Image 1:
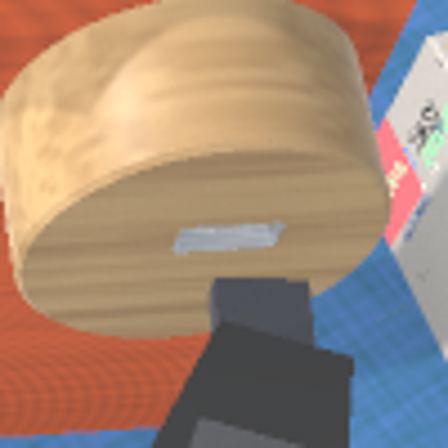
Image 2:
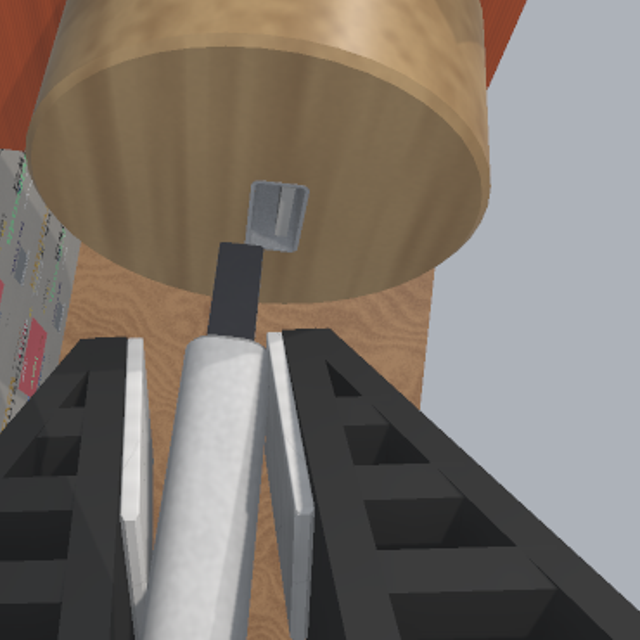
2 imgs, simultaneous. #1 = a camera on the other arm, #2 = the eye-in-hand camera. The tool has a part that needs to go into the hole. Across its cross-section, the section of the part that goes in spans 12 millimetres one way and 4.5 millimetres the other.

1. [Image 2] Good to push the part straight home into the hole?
Not yet. Tilt the part's back end 6° to the far side, pivoting on its tip. Shift the part 3 mm right and 4 mm to the near side. Then guide it straight in.
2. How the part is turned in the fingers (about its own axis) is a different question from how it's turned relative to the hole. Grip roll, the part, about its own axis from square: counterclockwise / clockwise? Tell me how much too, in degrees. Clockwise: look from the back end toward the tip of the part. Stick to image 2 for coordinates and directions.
1° clockwise
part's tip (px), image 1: (258, 286)
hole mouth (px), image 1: (228, 237)
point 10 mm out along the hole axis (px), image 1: (241, 308)
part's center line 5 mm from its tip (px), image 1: (261, 321)
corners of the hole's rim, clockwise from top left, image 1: (183, 229), (282, 224), (271, 245), (174, 250)
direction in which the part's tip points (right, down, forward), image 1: [0.00, -0.92, 0.39]
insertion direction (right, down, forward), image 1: [-0.10, -0.92, 0.38]
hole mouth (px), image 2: (275, 218)
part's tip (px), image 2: (239, 275)
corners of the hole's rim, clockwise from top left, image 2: (255, 182), (306, 188), (293, 250), (248, 245)
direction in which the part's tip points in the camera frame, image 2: [0.17, -0.78, 0.60]
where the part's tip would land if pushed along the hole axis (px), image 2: (245, 232)
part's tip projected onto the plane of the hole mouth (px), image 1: (250, 248)
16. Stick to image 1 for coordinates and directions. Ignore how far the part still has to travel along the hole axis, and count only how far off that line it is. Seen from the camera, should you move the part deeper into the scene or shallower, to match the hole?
Shallower
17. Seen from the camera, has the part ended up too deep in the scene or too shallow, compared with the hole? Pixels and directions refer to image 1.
Too deep
